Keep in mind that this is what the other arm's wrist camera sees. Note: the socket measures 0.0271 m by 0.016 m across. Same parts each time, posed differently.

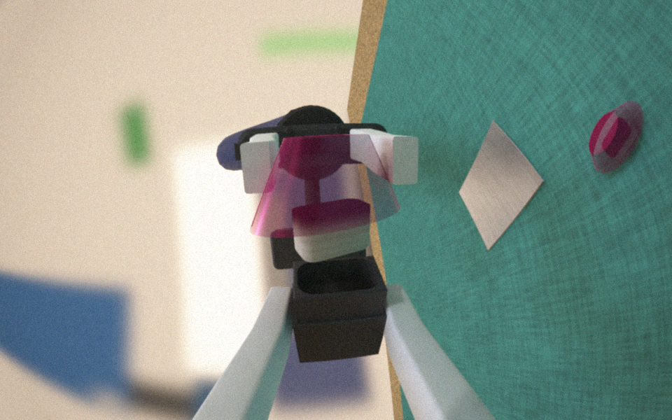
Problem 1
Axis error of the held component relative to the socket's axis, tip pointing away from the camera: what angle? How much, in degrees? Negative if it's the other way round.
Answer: -11
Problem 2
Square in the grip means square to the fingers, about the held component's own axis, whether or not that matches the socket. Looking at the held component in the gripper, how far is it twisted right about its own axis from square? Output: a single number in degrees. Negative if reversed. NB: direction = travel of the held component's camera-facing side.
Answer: 19
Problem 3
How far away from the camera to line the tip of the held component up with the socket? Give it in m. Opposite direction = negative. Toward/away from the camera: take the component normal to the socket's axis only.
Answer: -0.0038
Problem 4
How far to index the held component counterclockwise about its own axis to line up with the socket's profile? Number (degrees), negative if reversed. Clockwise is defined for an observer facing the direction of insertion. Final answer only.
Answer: -19
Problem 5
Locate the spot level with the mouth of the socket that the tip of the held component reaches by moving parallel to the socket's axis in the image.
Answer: (332, 267)
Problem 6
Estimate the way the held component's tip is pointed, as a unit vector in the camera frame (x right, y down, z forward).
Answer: [0.03, 0.96, 0.29]

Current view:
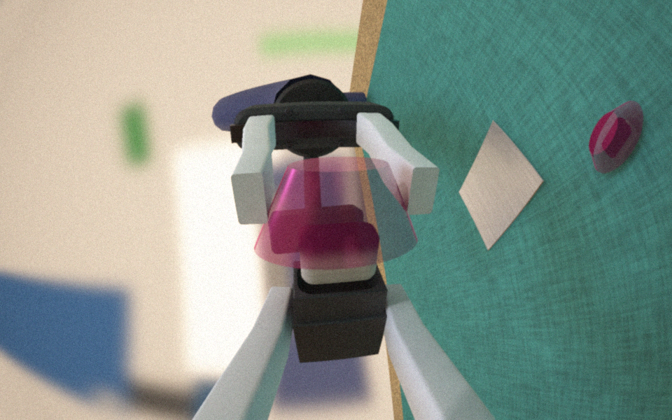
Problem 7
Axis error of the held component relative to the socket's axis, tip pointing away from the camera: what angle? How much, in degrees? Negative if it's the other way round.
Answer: 0
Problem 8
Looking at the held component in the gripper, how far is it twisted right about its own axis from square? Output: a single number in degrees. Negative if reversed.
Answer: 0
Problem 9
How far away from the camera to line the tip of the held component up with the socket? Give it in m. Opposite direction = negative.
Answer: 0.0000
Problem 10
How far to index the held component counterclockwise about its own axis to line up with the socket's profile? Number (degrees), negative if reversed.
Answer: 0
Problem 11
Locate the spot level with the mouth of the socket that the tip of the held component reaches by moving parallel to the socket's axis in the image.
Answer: (337, 275)
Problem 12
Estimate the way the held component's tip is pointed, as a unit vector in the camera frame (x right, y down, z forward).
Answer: [-0.01, 0.89, 0.46]

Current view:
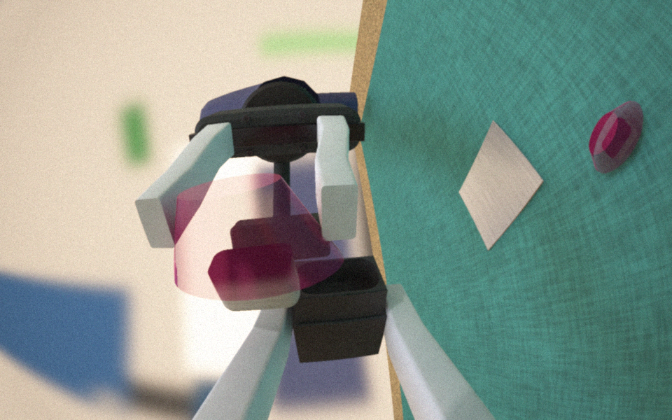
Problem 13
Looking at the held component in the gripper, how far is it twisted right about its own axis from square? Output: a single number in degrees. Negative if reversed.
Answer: -1
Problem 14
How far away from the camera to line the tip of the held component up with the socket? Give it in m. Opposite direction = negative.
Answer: 0.0076
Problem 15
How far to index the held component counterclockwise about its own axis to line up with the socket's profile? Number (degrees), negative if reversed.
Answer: 1
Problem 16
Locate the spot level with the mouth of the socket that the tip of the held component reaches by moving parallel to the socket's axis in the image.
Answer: (263, 298)
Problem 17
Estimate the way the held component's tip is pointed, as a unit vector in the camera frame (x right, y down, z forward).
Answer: [0.10, 0.88, 0.47]

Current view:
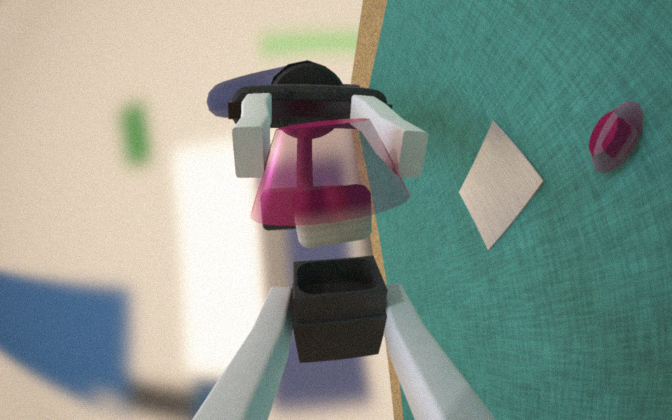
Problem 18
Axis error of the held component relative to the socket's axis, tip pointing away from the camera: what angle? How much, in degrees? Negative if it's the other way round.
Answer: -2
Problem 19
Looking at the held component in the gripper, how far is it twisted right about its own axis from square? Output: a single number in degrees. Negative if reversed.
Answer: 0
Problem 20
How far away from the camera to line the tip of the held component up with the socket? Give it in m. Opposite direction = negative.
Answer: -0.0069
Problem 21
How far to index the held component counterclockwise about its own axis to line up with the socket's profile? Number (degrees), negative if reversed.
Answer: -1
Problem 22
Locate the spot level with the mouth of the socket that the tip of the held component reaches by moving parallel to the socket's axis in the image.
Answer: (334, 262)
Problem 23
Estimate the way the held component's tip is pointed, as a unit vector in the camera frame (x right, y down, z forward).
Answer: [0.09, 0.90, 0.42]

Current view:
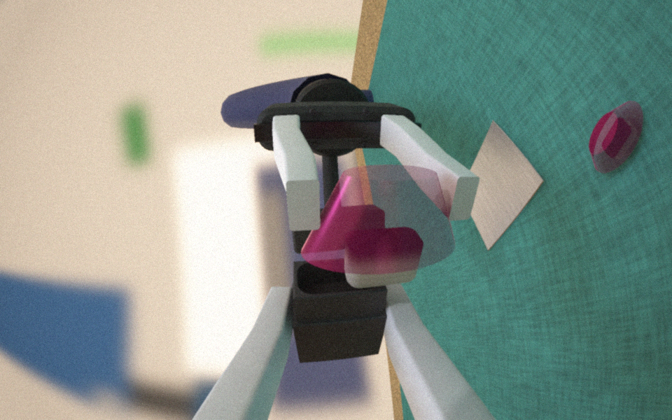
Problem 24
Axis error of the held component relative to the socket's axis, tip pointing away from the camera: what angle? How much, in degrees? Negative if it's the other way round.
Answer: 0
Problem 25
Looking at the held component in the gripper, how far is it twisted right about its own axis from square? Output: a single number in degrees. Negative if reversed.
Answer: 0
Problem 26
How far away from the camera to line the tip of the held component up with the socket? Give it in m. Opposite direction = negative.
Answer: -0.0024
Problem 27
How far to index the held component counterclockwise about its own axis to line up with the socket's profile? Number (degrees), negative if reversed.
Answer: 1
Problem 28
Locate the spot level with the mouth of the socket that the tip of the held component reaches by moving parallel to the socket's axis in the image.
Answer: (379, 273)
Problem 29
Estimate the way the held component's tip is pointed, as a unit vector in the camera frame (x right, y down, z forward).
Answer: [-0.01, 0.89, 0.46]

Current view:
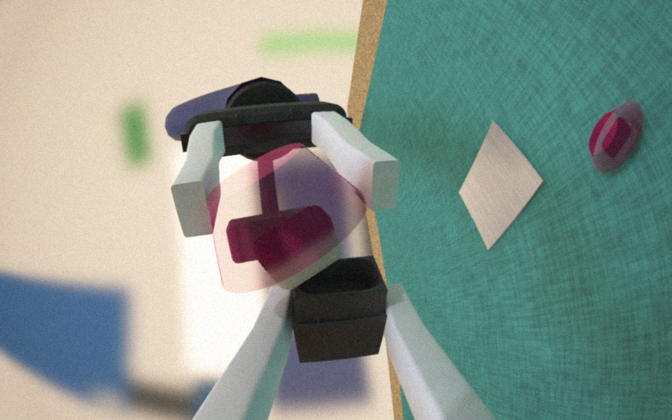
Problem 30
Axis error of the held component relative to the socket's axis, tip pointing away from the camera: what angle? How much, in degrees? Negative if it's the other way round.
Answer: 11
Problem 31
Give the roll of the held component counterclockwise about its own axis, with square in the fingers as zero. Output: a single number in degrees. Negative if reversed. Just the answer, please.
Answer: 12
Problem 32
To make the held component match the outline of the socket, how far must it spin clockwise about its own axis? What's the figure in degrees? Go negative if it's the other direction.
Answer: 21
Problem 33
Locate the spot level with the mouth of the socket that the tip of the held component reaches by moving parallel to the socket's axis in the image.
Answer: (309, 275)
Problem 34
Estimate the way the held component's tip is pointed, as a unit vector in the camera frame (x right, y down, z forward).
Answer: [0.30, 0.74, 0.60]
